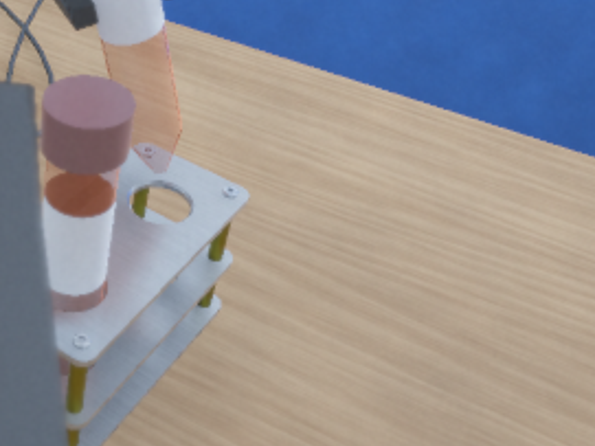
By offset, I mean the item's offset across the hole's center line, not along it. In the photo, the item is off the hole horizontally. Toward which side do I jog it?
The right side
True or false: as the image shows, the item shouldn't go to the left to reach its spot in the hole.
True
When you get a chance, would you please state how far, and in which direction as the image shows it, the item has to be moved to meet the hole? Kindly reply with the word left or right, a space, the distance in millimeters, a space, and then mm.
right 1.7 mm
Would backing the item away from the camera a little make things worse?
Yes
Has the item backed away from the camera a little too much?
Yes
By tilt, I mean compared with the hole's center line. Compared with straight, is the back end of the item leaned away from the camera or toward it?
Toward the camera
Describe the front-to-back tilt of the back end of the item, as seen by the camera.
Leaning toward the camera
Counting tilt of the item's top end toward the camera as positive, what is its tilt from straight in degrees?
7°
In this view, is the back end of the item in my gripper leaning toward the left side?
Yes
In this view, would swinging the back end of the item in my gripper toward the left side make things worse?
Yes
